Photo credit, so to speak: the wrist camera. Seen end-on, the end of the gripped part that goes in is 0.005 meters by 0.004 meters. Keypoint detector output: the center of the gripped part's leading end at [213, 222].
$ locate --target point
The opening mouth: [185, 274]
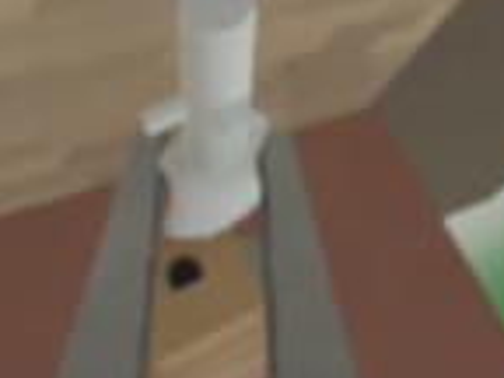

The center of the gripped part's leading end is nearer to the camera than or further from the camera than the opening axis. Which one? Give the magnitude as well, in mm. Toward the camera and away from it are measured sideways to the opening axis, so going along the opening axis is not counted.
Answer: Further, 2.2 mm

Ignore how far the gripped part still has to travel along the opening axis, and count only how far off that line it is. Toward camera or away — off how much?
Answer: 2.2 mm away from the camera.

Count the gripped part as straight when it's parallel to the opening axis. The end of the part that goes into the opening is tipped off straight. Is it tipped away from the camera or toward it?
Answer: away

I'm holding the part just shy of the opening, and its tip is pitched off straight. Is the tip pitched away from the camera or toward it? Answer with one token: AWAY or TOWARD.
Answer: AWAY
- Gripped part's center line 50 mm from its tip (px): [216, 29]
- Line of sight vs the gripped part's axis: 21.9 deg
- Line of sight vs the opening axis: 21.3 deg
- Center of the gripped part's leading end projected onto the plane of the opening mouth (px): [213, 258]
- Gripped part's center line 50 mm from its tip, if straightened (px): [212, 15]
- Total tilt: 2.0 deg
